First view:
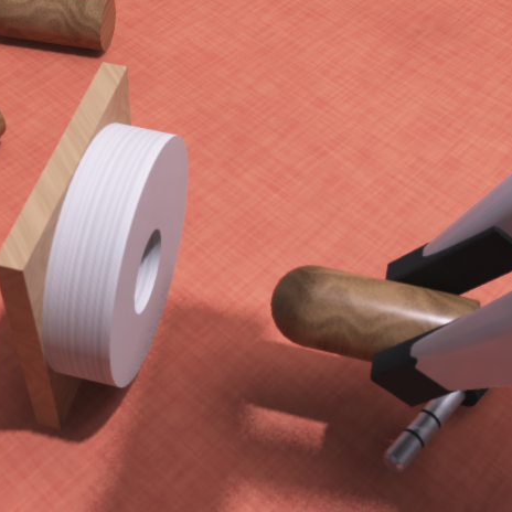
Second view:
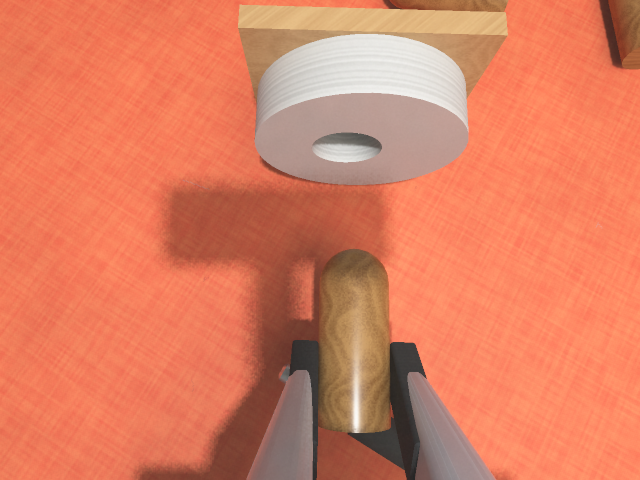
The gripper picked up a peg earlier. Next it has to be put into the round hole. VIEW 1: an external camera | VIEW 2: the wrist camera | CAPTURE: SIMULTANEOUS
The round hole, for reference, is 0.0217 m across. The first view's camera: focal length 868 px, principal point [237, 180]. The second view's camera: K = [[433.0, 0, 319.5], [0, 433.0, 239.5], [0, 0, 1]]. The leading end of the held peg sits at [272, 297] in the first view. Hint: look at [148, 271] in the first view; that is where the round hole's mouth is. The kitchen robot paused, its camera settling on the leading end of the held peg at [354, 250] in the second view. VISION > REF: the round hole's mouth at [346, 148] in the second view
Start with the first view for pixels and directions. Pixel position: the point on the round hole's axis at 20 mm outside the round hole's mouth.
[225, 288]
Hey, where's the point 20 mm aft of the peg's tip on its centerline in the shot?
[351, 314]
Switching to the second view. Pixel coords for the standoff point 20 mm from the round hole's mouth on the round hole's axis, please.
[346, 210]
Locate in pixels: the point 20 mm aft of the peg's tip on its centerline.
[353, 317]
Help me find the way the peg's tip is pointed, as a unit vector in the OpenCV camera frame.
[0.02, -0.98, 0.22]
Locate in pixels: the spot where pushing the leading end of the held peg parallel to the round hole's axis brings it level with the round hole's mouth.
[354, 152]
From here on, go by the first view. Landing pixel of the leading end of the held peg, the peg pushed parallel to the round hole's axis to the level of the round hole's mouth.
[152, 270]
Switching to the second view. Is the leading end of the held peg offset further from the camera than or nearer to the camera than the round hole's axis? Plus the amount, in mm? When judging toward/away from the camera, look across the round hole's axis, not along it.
further, 3.3 mm
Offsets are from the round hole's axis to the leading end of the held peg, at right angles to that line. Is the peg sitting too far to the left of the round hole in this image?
No
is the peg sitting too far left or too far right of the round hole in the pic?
too far right
